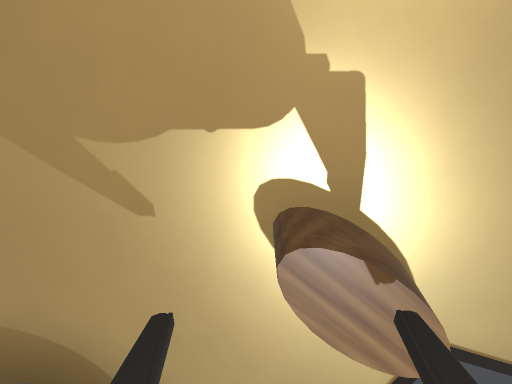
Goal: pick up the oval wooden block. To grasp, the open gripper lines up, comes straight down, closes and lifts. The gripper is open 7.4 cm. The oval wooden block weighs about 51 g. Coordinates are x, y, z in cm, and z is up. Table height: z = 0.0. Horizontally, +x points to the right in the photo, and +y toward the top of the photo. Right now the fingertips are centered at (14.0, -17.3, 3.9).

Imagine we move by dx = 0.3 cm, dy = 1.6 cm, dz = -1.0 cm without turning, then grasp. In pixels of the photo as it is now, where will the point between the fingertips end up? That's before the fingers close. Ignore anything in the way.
(292, 259)

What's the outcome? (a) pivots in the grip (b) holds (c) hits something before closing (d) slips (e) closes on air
e
